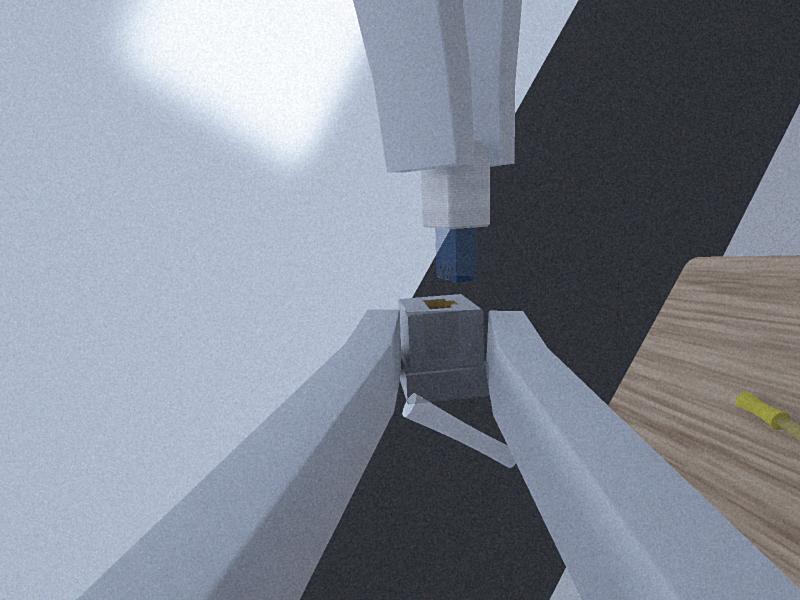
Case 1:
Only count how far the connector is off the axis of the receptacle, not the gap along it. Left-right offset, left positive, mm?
-5.6 mm
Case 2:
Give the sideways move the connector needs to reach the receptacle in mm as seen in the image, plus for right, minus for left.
-5.6 mm
